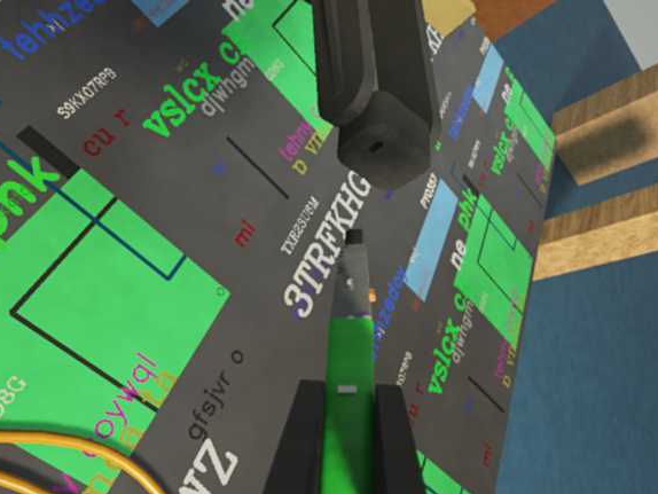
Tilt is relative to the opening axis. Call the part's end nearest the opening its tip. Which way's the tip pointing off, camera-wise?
Away from the camera.

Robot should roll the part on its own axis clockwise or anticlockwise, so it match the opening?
anticlockwise

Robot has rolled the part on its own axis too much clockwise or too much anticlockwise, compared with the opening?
clockwise

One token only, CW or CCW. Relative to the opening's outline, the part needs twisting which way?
CCW

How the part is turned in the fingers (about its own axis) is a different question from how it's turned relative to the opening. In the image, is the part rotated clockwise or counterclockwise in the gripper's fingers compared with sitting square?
counterclockwise

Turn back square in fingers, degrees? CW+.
+9°

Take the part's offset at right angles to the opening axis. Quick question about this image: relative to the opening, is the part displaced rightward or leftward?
It's displaced leftward.
